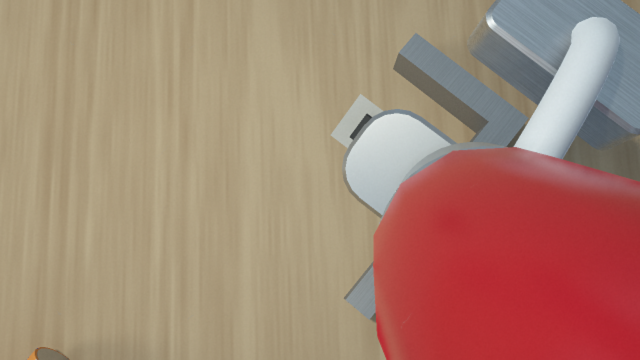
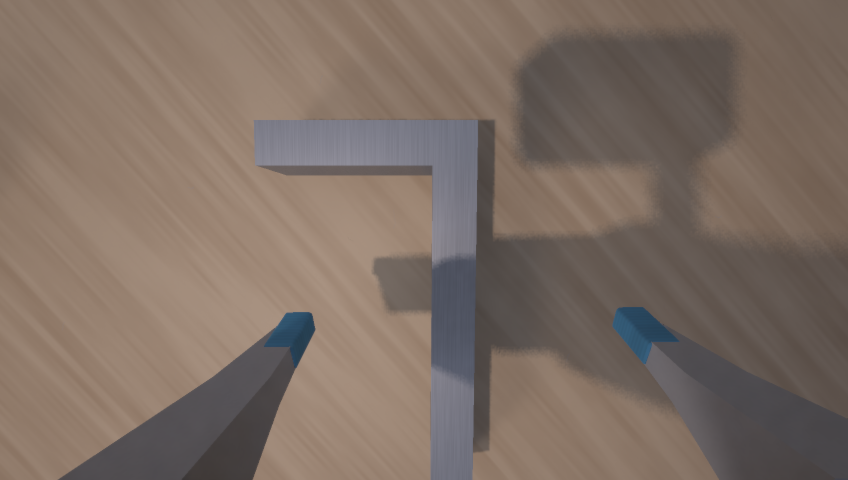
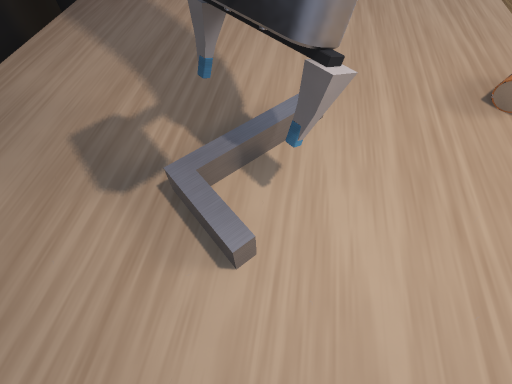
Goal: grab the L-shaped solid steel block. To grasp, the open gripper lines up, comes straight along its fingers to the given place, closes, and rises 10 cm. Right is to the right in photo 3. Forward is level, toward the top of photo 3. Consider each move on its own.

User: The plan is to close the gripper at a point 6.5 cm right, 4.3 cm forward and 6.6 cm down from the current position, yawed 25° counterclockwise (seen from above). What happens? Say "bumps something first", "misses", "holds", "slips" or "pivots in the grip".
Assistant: bumps something first

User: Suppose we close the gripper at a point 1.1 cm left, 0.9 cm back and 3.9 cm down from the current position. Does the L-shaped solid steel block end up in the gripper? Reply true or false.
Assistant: true

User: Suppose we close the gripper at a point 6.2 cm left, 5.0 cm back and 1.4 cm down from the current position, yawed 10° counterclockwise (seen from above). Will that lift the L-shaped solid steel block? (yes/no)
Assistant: no

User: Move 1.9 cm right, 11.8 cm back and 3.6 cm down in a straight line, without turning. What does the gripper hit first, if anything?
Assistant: The L-shaped solid steel block

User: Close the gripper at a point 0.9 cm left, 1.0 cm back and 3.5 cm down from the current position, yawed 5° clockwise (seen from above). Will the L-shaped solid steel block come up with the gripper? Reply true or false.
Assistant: true

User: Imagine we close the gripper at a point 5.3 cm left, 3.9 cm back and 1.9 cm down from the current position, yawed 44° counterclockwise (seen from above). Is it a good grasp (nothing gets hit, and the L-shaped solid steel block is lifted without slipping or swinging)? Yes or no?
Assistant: No

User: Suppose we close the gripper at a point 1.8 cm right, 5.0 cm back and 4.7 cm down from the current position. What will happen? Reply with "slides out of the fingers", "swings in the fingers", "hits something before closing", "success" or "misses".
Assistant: hits something before closing

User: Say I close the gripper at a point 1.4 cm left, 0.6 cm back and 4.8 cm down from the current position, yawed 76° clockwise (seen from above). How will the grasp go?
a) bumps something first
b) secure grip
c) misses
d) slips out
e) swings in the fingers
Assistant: a
